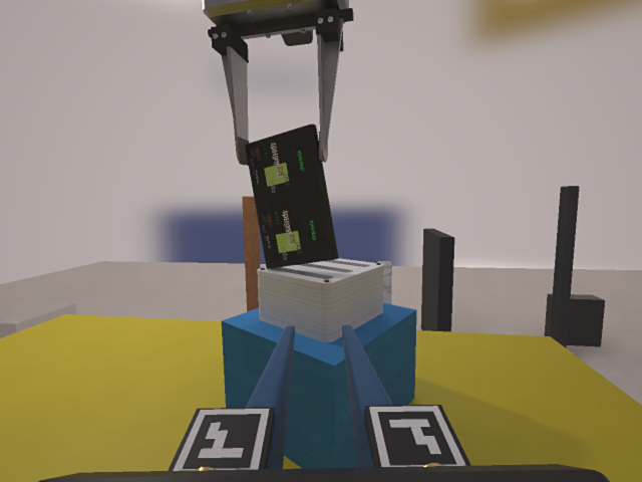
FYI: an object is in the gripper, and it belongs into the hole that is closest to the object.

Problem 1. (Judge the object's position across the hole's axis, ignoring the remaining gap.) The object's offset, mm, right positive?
1.9 mm
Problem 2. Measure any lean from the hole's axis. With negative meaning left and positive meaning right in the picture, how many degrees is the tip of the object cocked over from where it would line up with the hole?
9°
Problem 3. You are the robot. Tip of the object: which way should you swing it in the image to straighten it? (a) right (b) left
b
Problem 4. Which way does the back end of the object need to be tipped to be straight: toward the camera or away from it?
The back end needs to be tipped toward the camera.
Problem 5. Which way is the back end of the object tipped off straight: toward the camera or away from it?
The back end is tipped away from the camera.
